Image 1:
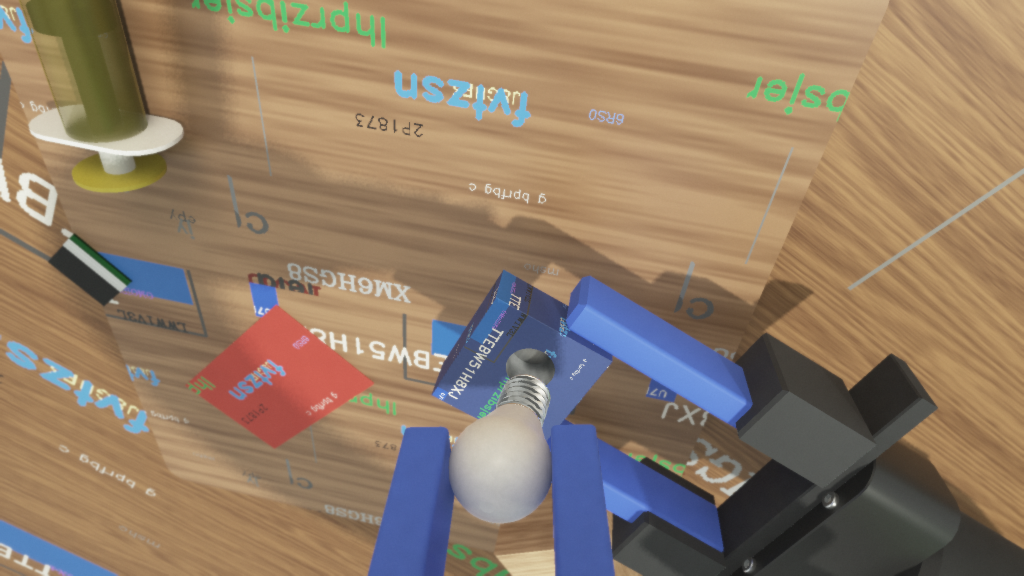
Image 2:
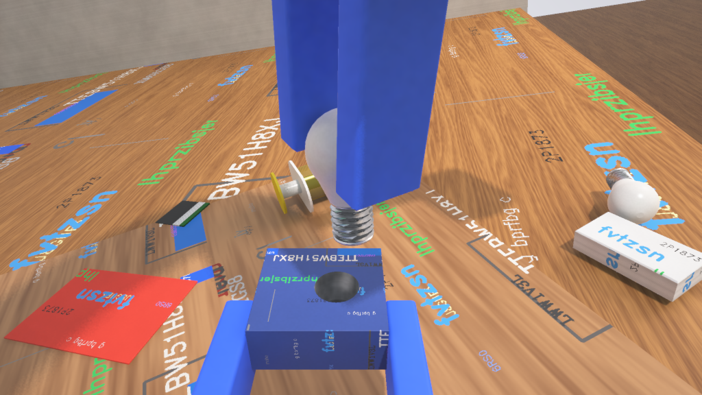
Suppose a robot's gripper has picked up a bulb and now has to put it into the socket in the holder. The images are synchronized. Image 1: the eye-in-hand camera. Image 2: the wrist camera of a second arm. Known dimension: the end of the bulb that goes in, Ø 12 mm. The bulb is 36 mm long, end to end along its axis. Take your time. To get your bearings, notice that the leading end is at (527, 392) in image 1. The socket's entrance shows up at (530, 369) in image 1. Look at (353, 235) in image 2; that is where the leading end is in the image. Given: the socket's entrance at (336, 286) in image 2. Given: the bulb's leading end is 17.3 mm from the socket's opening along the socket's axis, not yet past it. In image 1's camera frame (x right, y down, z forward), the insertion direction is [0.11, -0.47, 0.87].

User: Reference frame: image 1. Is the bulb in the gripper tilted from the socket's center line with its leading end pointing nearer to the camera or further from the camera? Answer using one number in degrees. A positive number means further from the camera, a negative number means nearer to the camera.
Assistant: -1
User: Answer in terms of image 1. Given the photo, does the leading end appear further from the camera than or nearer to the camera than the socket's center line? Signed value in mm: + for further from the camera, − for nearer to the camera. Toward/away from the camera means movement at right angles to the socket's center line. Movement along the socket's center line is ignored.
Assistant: -5.4
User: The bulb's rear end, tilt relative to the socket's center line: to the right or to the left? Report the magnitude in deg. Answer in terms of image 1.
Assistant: Left, 7 deg
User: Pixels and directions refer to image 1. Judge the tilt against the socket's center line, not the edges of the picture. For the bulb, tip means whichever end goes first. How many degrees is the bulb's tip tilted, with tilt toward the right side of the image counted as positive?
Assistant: 7°
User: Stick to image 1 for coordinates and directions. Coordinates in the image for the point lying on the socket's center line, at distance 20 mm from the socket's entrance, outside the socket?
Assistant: (523, 417)
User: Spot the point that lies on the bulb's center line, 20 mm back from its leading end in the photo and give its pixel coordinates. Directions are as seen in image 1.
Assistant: (507, 449)
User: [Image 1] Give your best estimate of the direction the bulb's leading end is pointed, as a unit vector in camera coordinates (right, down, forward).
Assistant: [0.24, -0.47, 0.85]
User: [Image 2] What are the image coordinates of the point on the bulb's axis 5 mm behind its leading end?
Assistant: (352, 220)
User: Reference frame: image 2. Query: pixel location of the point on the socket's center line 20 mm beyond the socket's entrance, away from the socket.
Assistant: (335, 232)
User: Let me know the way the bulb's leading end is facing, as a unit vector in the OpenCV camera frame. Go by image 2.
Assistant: [0.06, 0.90, 0.42]
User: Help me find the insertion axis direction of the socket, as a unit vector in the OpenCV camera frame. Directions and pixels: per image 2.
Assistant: [0.00, 0.86, 0.52]
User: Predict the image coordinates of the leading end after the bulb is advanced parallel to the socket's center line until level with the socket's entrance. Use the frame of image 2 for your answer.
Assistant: (353, 281)
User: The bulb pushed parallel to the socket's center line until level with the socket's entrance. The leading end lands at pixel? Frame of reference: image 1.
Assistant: (533, 353)
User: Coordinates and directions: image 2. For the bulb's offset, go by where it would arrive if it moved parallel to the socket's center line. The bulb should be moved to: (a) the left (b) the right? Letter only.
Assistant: a
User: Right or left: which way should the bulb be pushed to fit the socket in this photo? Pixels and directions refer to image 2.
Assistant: It should be pushed to the left.
